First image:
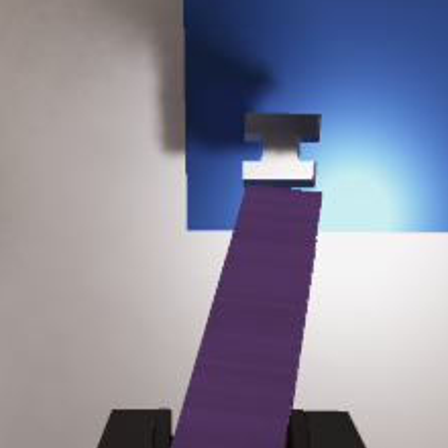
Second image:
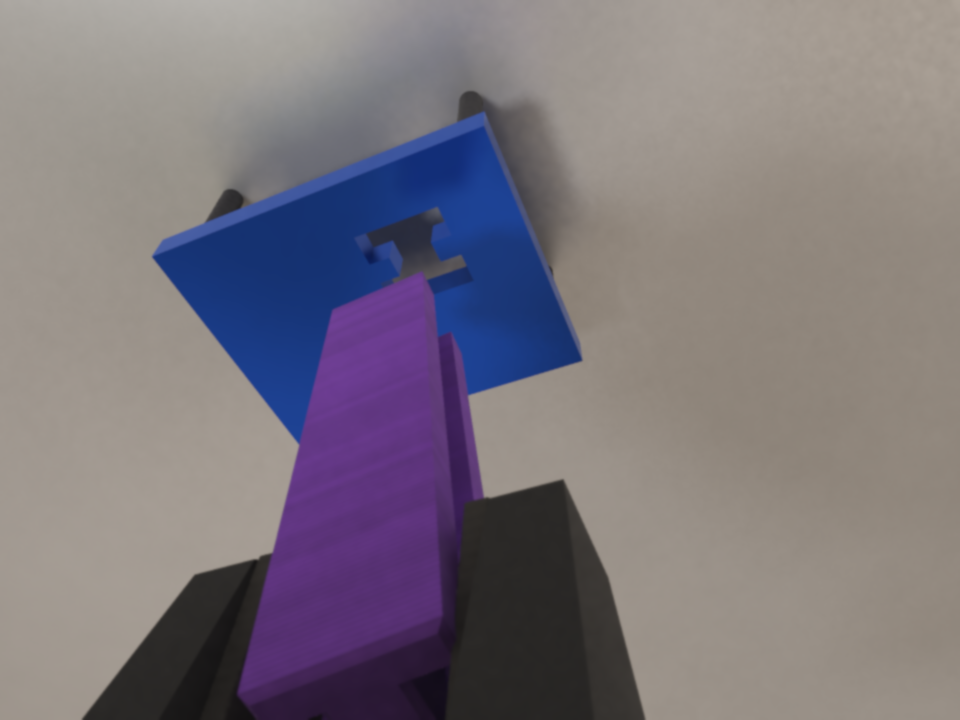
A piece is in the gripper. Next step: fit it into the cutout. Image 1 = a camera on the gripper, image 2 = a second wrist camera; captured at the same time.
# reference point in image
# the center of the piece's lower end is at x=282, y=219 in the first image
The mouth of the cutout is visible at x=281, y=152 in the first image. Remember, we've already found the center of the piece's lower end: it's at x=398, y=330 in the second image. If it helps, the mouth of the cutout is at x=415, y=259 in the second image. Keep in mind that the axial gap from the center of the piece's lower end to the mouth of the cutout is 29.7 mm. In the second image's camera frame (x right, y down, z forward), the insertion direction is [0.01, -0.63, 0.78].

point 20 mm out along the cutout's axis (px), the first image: x=288, y=181
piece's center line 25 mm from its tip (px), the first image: x=266, y=295
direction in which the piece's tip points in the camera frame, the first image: [0.17, -0.72, 0.67]
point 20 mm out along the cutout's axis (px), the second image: x=406, y=320
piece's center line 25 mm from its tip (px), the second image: x=396, y=403
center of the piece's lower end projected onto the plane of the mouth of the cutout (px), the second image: x=413, y=237
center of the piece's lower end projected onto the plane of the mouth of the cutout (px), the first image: x=272, y=171

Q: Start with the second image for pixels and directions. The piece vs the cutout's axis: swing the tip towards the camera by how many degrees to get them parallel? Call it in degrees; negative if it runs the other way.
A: 15

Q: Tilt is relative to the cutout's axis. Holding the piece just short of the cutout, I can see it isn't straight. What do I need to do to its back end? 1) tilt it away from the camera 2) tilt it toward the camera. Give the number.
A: 1

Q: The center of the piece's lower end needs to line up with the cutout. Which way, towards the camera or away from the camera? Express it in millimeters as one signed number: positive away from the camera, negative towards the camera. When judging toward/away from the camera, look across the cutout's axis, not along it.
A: 4.9

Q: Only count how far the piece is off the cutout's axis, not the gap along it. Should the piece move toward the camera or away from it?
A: away
